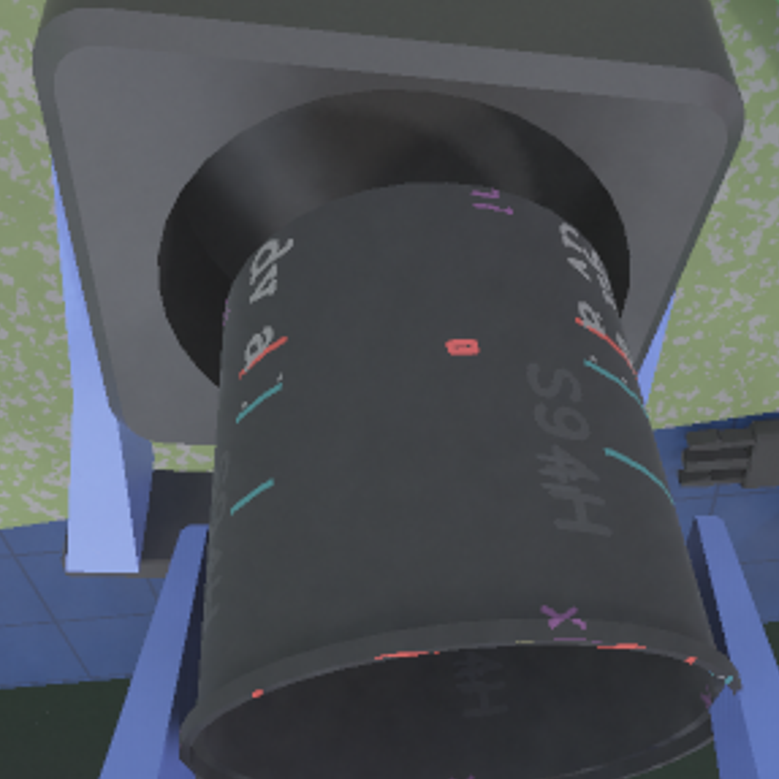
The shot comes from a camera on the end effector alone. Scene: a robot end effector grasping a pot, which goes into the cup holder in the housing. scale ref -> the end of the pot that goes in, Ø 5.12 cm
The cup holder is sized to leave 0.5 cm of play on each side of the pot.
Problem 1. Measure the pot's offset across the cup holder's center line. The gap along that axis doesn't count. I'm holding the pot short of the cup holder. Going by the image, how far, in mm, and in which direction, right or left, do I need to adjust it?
2.8 mm, left

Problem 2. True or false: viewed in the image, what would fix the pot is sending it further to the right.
False

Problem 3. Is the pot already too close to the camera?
No

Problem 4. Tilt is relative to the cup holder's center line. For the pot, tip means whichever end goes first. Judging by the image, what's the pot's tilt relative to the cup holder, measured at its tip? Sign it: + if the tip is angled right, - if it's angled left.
-3°

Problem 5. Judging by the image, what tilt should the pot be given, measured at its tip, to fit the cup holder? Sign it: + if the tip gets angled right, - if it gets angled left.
3°

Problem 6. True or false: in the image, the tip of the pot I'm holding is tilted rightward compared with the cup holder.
False

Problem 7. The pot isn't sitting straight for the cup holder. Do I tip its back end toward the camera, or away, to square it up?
Toward

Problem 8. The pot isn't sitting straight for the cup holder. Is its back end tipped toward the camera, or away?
Away

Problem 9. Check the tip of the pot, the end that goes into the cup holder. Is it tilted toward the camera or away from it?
Toward the camera
